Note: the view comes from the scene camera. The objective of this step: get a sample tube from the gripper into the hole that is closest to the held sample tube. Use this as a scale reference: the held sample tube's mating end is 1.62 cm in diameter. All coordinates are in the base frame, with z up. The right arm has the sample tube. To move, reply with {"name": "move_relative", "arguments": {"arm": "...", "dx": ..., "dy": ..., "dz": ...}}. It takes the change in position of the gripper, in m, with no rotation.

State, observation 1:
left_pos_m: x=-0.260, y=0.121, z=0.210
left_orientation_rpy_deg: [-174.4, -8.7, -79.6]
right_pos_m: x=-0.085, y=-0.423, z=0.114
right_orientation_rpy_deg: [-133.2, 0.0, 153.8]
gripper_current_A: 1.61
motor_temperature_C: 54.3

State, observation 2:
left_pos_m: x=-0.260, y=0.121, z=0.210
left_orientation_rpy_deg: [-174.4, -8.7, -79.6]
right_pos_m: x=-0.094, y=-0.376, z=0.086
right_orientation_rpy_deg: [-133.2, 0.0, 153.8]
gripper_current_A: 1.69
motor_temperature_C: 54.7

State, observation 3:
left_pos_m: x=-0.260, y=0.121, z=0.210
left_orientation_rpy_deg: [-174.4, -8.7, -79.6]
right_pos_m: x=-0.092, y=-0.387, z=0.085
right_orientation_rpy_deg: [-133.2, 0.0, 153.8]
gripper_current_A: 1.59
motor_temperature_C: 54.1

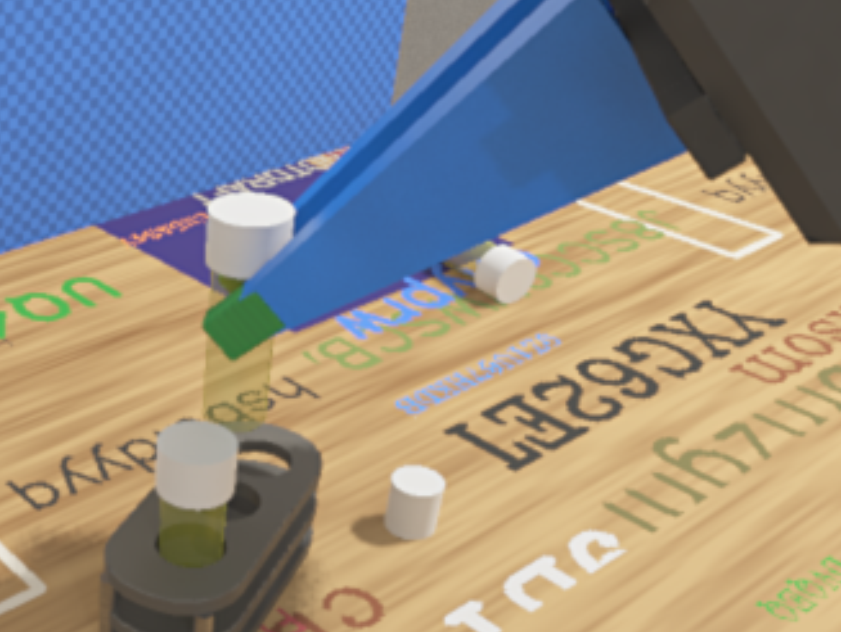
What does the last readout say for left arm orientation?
[-174.4, -8.7, -79.6]

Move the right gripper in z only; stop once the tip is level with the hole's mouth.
{"name": "move_relative", "arguments": {"arm": "right", "dx": 0.000, "dy": 0.000, "dz": -0.026}}

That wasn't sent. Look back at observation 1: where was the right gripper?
x=-0.085, y=-0.423, z=0.114

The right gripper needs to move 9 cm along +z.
{"name": "move_relative", "arguments": {"arm": "right", "dx": 0.000, "dy": 0.000, "dz": 0.090}}
